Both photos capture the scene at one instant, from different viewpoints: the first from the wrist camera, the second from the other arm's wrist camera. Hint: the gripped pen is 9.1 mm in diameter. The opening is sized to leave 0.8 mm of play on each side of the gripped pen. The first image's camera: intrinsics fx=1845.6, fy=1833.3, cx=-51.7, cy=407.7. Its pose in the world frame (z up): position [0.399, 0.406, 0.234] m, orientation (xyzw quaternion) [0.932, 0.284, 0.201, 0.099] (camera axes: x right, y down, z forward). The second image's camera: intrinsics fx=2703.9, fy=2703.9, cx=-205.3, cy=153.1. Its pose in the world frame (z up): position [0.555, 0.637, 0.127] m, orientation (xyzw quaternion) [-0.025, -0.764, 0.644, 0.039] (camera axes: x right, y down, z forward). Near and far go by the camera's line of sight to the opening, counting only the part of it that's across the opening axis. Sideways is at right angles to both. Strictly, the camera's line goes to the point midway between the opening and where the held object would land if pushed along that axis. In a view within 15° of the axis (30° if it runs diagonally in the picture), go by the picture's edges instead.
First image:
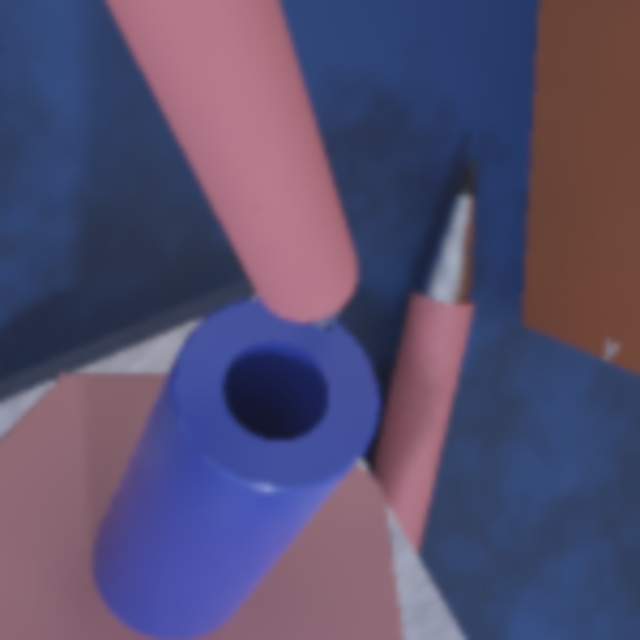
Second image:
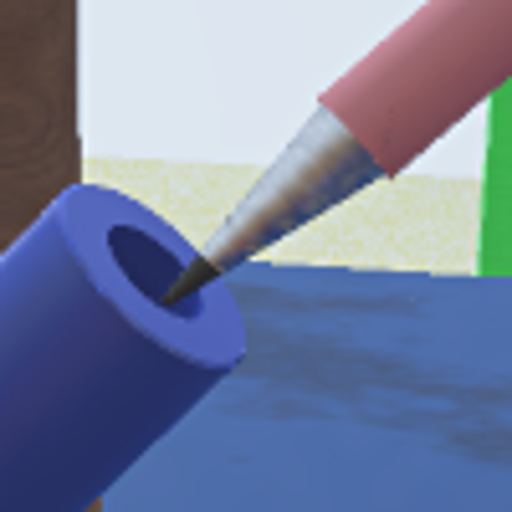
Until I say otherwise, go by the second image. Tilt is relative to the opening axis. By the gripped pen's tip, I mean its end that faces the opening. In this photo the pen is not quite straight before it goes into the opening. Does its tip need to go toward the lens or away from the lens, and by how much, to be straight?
Away from the lens, 21°
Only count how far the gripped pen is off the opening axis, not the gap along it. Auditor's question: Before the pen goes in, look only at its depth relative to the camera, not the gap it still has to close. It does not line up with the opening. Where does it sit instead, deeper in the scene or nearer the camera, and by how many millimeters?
Nearer the camera, 8 mm
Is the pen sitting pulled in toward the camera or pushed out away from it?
Pulled in toward the camera, 8 mm.
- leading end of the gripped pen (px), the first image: (327, 326)
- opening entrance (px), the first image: (276, 391)
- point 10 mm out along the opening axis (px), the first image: (299, 353)
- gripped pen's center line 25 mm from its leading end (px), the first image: (300, 259)
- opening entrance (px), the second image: (155, 271)
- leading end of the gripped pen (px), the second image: (163, 304)
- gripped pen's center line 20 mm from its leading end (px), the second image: (347, 144)
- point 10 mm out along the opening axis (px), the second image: (232, 194)
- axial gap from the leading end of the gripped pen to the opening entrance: 2 mm
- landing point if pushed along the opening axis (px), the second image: (149, 318)
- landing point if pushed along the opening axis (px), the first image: (322, 333)
